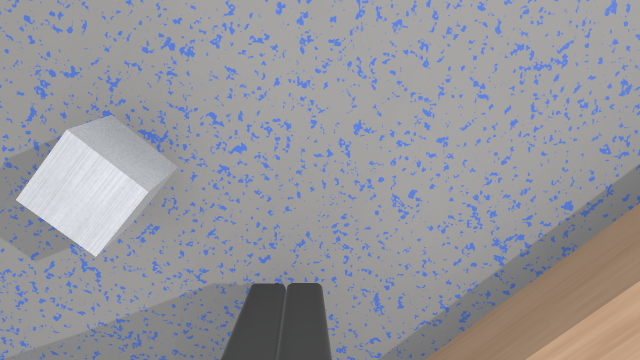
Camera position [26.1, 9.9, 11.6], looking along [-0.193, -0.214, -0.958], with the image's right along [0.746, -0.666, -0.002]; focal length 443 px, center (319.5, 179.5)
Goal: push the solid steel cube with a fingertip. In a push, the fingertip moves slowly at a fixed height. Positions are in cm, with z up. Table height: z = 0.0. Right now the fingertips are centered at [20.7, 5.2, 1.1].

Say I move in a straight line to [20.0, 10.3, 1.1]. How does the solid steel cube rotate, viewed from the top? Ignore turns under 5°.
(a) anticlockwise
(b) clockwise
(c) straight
c

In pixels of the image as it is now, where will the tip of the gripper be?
[129, 201]

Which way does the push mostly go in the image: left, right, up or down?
left

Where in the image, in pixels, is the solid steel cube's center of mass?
[104, 182]

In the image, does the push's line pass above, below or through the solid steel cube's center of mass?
Through it
